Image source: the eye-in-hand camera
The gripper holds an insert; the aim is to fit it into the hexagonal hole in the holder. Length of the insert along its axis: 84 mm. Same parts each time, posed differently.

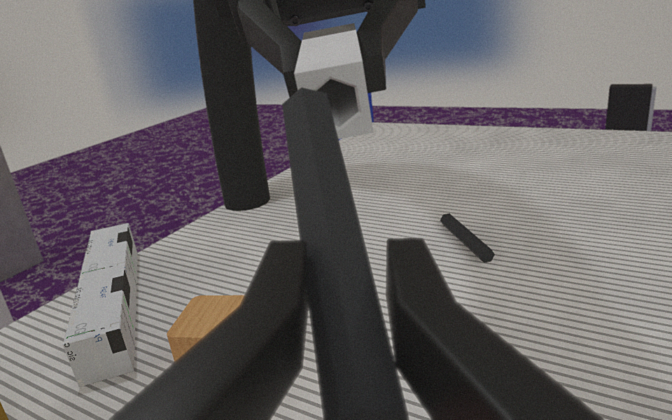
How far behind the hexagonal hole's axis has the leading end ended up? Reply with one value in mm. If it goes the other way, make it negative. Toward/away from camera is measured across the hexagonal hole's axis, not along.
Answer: -0.6
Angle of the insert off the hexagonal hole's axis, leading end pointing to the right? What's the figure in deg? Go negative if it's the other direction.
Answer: -9
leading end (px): [307, 109]
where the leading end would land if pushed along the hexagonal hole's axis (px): [308, 100]
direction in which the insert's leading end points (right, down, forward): [-0.15, -0.69, 0.71]

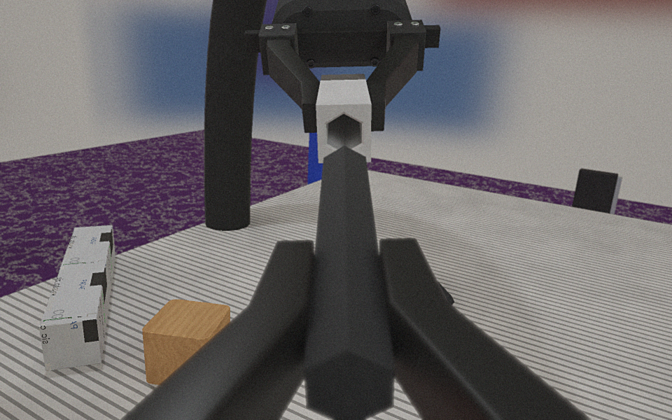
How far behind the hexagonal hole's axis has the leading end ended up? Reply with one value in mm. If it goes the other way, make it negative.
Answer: 0.0
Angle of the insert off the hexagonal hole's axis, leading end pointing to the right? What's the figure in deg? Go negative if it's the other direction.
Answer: 0
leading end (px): [344, 168]
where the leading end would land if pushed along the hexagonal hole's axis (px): [344, 134]
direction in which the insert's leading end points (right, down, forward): [0.01, -0.42, 0.91]
